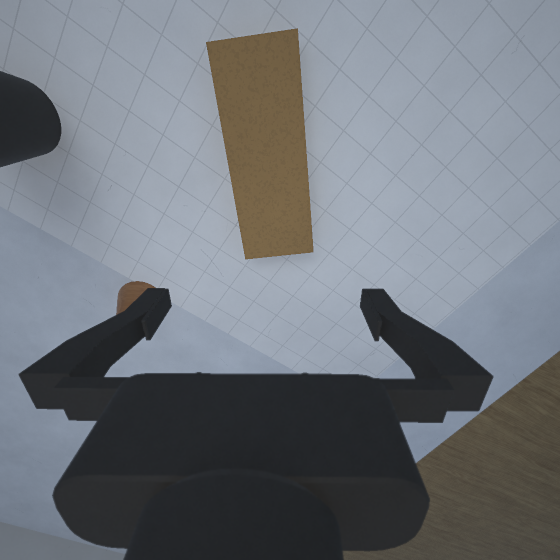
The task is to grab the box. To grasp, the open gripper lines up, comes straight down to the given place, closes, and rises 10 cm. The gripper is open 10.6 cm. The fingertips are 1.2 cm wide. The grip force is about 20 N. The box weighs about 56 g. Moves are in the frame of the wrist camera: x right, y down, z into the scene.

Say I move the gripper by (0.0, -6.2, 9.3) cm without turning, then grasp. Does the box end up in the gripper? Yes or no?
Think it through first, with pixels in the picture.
Open fingertips: (209, 219) and (331, 219)
Their height above the table: 2.7 cm
Way in: clear.
Between the pads: nothing. They close 0.6 cm short of it.
Answer: No
